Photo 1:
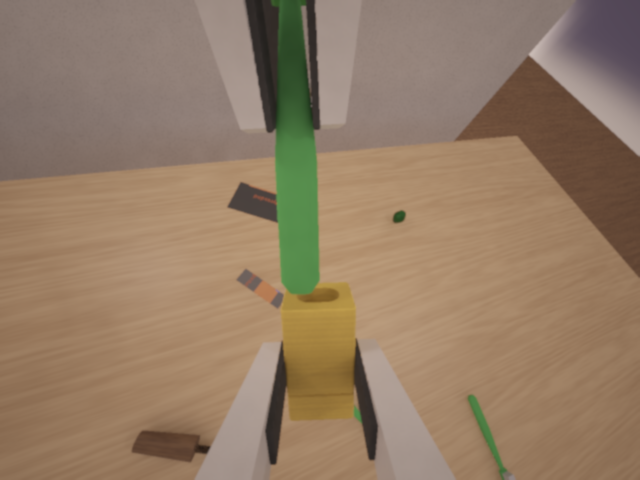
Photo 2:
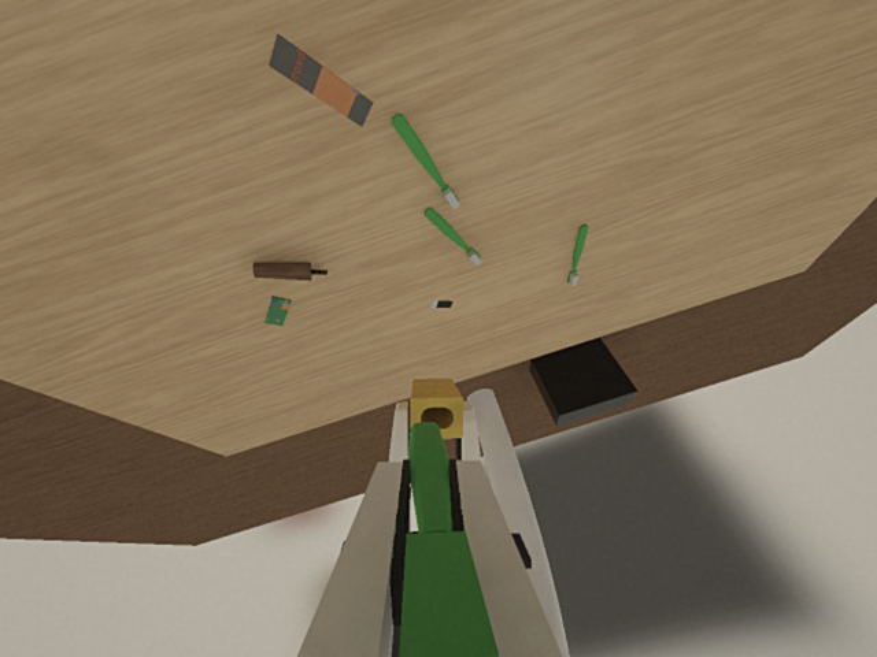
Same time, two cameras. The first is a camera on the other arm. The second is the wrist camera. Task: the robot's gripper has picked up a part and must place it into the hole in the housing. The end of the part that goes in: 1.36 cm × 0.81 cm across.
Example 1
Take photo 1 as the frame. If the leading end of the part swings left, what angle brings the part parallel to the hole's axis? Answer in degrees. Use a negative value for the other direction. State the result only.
-1
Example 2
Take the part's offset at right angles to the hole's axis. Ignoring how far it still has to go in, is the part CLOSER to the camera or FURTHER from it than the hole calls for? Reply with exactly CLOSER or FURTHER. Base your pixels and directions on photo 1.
CLOSER
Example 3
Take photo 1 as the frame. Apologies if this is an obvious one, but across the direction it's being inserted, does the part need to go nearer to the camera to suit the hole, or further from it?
further
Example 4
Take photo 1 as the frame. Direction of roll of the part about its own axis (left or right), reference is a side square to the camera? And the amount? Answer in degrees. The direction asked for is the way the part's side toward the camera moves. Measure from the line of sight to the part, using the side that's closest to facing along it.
Left, 4°
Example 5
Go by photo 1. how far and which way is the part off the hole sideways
6 mm left
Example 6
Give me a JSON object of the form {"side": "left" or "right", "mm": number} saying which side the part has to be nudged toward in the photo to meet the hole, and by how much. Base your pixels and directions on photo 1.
{"side": "right", "mm": 6}
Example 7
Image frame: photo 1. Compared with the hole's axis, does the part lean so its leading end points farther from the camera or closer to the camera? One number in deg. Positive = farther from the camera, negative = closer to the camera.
-6
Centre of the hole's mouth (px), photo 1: x=318, y=294
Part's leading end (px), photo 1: x=300, y=291
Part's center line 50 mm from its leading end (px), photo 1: x=295, y=141
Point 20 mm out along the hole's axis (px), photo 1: x=316, y=243
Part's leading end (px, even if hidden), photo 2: x=424, y=429
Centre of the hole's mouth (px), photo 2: x=437, y=418
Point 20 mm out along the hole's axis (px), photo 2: x=440, y=433
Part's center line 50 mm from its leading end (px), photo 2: x=428, y=468
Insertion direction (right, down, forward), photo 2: [-0.06, -0.02, 1.00]
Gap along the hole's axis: 4 mm
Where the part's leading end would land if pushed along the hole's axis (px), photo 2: x=424, y=426
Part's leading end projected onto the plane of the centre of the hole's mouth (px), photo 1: x=301, y=300
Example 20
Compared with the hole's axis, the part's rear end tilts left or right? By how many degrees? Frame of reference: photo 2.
Right, 1°
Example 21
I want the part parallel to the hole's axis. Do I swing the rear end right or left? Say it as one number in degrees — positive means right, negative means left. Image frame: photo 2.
-1
